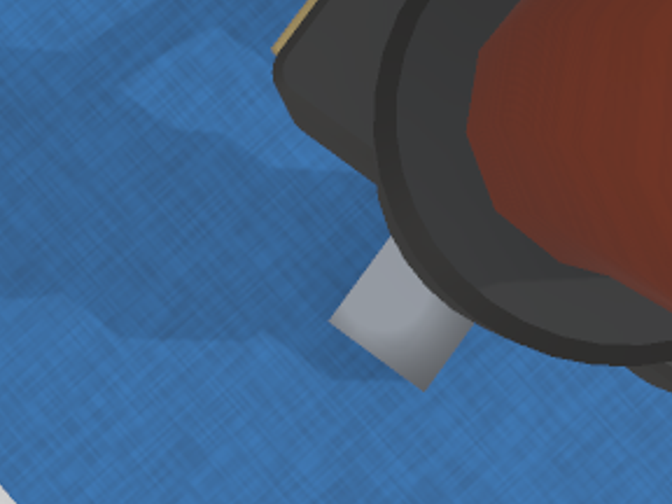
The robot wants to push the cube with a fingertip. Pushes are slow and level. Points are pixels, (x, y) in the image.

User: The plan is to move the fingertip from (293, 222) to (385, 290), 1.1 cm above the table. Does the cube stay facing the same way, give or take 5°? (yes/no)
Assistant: yes
